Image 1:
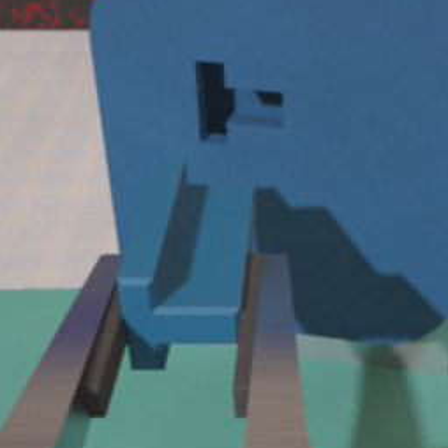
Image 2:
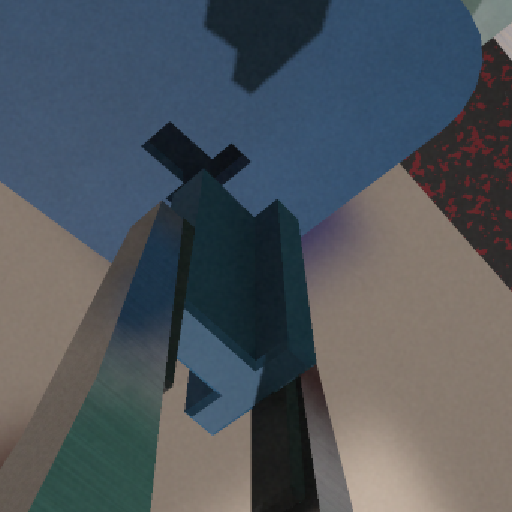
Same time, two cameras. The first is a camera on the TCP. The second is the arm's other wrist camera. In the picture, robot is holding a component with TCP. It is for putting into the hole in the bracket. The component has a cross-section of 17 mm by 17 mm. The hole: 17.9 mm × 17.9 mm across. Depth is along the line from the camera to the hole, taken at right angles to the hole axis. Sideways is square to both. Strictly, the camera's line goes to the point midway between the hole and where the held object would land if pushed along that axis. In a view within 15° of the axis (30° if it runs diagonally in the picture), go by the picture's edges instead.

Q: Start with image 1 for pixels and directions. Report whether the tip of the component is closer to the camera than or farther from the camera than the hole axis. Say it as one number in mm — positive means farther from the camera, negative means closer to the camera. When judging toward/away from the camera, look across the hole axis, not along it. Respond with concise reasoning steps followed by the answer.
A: Image 1: tip at (208, 198), hole at (240, 106)
Image 2: tip at (224, 213), hole at (187, 162)
Let g be the gap along the axis, d the offset away from image 1's camera, and s the offset to the right in image 1
s ≈ 3.9 mm
In image 1 it looks 17.1 mm out along the axis: 0.47 g + 0.88 d - 0.02 s = 17.1
In image 2 it looks 9.1 mm out along the axis: 0.51 g - 0.13 d - 0.85 s = 9.1
Solving: g = 25.8 mm, d = 5.7 mm
Answer: 5.7
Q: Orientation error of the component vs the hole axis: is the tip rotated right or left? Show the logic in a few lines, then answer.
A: Tip at (208, 198)
30 mm back along its center line: (188, 296)
If it were straight, that would be at (153, 295)
The difference has a component of 30.7 px right
At about 6.59 px/mm, that's 30.7 / 6.59 = 4.7 mm
Its rear end leans asin(4.7 / 30) = 9° that way, so its tip points left
Answer: Left
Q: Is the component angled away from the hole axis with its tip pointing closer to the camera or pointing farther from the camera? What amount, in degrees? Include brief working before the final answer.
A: If it were straight, the component would be seen about 35° from end-on
It's seen about 30° from end-on
Its rear end leans 35 - 30 = 5° closer to the camera, so its tip points farther from the camera
Answer: 5 degrees farther
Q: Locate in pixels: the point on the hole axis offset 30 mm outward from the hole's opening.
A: (196, 176)
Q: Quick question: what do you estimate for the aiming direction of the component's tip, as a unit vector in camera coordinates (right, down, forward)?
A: [0.00, -0.56, 0.83]
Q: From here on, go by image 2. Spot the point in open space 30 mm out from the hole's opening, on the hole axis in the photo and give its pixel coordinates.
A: (197, 256)
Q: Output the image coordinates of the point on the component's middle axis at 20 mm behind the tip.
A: (220, 279)
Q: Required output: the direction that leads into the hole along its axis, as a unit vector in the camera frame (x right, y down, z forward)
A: [-0.08, -0.54, 0.84]
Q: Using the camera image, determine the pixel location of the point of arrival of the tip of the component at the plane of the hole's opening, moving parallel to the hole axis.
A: (211, 138)
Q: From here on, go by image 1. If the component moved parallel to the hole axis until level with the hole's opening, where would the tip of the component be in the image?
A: (243, 138)
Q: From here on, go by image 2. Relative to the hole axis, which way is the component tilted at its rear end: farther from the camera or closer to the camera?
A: Closer
